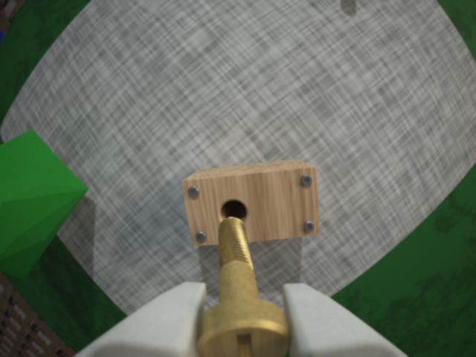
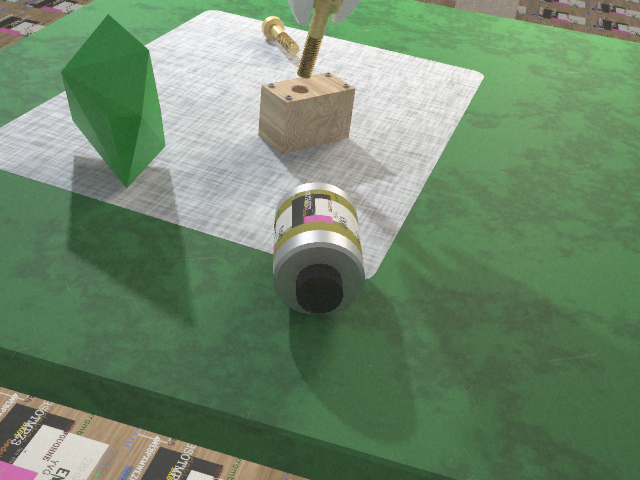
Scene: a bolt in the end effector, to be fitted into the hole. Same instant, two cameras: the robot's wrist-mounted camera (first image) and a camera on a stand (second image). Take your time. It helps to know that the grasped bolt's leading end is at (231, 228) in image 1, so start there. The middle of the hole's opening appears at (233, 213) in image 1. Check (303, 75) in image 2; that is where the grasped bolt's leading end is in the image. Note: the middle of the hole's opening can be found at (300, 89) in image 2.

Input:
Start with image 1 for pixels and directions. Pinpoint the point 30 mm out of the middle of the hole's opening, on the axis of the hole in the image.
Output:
(227, 237)
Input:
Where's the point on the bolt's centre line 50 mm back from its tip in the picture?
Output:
(240, 313)
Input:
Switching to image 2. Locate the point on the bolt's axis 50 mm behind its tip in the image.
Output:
(322, 13)
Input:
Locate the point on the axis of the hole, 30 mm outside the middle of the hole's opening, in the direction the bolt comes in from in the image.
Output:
(303, 51)
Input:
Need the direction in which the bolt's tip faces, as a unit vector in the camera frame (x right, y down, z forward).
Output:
[-0.28, 0.76, 0.59]
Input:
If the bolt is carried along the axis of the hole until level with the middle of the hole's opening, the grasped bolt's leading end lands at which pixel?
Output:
(302, 90)
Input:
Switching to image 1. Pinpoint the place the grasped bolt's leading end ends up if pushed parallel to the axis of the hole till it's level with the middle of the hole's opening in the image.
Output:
(233, 219)
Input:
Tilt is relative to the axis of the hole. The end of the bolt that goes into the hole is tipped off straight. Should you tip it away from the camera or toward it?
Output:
away
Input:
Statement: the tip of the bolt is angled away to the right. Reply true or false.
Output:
false
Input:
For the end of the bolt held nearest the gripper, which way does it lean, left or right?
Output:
right
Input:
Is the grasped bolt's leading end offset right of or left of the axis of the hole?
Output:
Right
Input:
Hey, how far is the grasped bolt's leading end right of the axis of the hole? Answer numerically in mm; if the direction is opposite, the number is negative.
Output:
0.8
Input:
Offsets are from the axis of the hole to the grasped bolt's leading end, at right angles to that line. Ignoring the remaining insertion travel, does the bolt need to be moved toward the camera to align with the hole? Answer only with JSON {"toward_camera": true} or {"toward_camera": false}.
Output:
{"toward_camera": true}
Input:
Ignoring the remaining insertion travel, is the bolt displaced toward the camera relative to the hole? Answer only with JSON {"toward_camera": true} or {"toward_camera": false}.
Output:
{"toward_camera": false}
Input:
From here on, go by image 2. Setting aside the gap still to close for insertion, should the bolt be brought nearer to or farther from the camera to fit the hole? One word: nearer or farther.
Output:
farther
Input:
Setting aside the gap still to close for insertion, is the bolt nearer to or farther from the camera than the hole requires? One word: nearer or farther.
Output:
nearer
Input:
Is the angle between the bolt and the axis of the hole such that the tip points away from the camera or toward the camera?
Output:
Away
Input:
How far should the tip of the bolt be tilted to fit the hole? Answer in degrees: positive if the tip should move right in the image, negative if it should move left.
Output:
+10°
